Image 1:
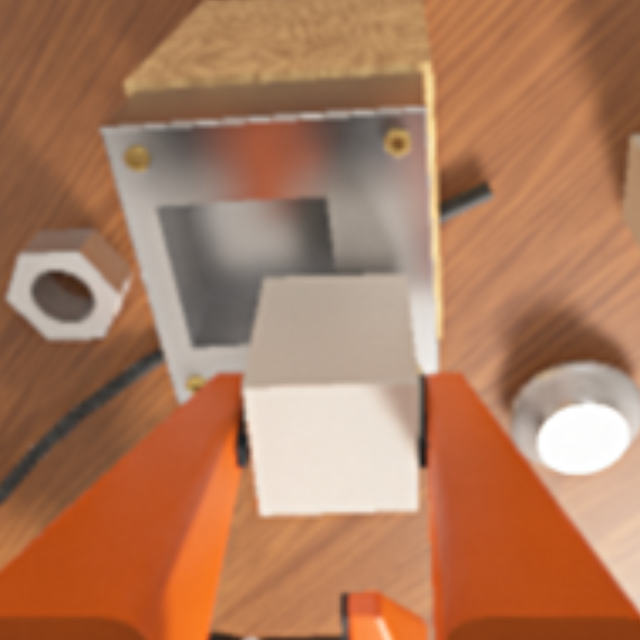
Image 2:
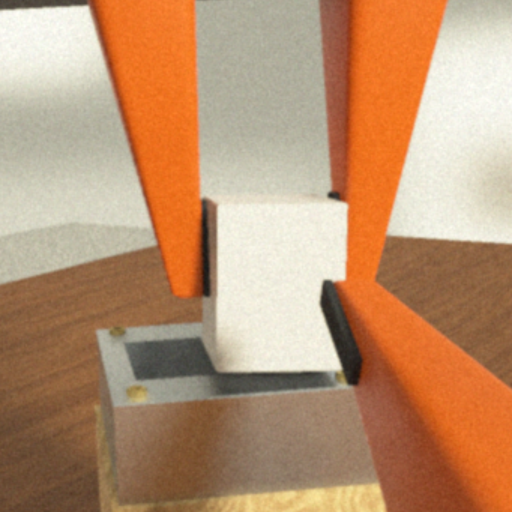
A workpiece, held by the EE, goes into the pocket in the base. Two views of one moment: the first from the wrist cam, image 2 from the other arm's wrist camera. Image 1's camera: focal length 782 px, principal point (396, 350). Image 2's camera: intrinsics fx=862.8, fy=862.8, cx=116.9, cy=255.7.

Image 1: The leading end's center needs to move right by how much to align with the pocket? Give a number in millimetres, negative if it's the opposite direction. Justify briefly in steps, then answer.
Leading end at (338, 335), pocket at (255, 277)
Gap along the axis ≈ 2.7 mm
Pushed straight in, it lands at (339, 328)
Its miss has a component of 92.4 px right
Scale that way ≈ 5.03 px/mm
Offset = 92.4 / 5.03 = 18.4 mm
Answer: -18.4

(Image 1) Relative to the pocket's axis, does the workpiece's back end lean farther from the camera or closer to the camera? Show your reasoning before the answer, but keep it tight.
Leading end at (338, 335)
30 mm back along its center line: (335, 428)
If it were straight, that would be at (328, 432)
The difference has a component of 5.5 px closer to the camera
At about 4.49 px/mm, that's 5.5 / 4.49 = 1.2 mm
Its back end leans asin(1.2 / 30) = 2° that way, so its leading end points farther from the camera
Answer: closer

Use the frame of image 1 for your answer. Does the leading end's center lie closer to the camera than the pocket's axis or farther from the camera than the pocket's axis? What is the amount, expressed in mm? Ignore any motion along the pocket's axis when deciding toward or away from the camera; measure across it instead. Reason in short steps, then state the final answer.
Image 1: leading end at (338, 335), pocket at (255, 277)
Image 2: leading end at (267, 355), pocket at (193, 355)
Let g be the gap along the axis, d the offset away from image 1's camera, and s the offset to the right in image 1
s ≈ 18.4 mm
In image 1 it looks 6.4 mm out along the axis: 0.51 g + 0.85 d - 0.1 s = 6.4
In image 2 it looks -0.5 mm out along the axis: 0.96 g - 0.29 d - 0.04 s = -0.5
Solving: g = 2.7 mm, d = 8.1 mm
Answer: 8.1 mm farther

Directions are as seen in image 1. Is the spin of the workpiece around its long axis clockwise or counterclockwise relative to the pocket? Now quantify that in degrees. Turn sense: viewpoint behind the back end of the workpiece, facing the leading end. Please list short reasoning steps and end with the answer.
Across its leading end, its midline runs from (270, 337) to (406, 333)
Matched to the pocket, that would run from (271, 340) to (406, 330)
So it's rolled about 4° clockwise
Answer: 4 degrees clockwise
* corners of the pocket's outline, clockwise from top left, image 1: (154, 206), (327, 196), (344, 340), (191, 348)
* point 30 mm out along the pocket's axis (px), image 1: (228, 367)
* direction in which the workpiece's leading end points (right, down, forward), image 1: [-0.05, -0.54, 0.84]
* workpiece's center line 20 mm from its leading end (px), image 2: (269, 270)
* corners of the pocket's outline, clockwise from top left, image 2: (123, 342), (243, 333), (274, 370), (135, 380)
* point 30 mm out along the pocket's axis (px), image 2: (189, 235)
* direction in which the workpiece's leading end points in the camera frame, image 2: [0.01, 0.99, 0.15]
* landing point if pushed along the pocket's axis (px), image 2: (267, 366)
